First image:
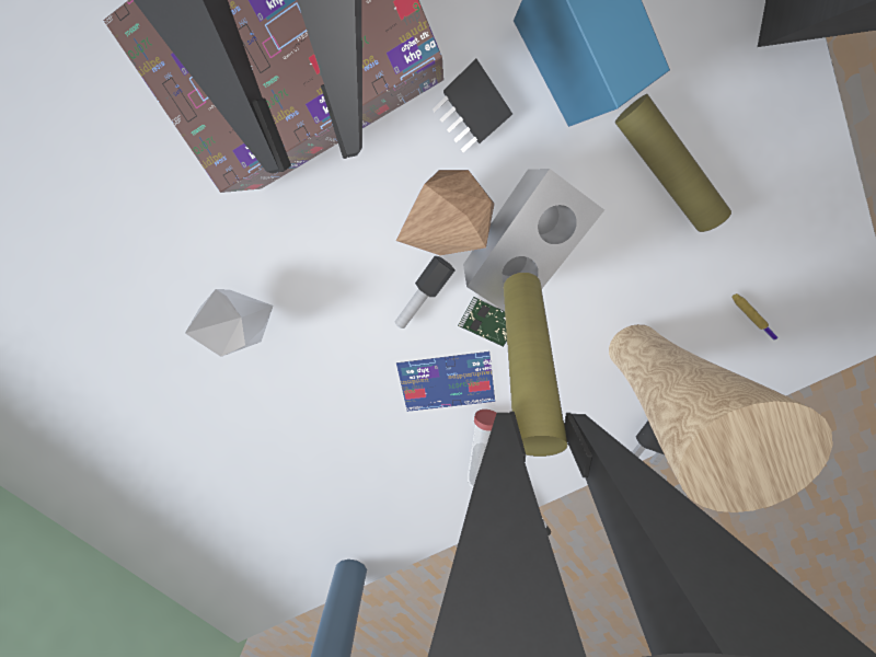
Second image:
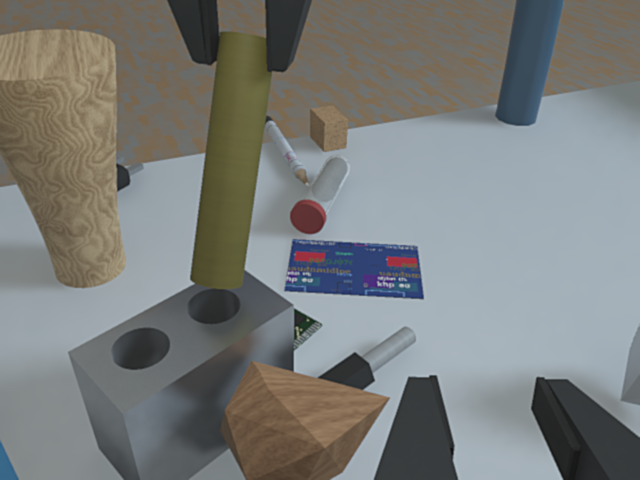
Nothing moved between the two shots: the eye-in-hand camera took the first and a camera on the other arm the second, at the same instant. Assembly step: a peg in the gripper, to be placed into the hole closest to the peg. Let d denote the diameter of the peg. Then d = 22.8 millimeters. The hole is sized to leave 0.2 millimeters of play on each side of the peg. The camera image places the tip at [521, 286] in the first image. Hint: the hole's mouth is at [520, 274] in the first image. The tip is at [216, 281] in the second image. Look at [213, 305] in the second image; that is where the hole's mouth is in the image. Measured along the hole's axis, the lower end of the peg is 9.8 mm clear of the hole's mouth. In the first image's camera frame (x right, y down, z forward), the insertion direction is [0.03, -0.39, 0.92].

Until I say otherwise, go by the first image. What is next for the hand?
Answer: Tilt the peg's tail end 2.5° right and 26.3° up in the image, pivoting on its tip. Shift the peg 5.1 mm up in the image. Then guide it straight in.
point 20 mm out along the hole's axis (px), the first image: [526, 282]
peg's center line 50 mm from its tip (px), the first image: [529, 350]
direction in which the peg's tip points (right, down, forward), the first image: [0.07, -0.76, 0.65]
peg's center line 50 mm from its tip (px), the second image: [231, 167]
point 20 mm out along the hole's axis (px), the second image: [210, 270]
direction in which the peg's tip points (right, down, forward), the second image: [-0.16, 0.97, 0.18]
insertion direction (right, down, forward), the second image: [-0.03, 0.81, 0.59]
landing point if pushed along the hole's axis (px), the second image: [218, 298]
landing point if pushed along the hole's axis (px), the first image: [519, 281]
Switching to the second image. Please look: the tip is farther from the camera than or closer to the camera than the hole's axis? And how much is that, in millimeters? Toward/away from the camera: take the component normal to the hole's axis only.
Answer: farther, 4.6 mm
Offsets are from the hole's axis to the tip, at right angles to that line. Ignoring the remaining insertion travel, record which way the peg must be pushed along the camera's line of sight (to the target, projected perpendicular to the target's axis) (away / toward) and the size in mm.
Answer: Toward, 4.6 mm
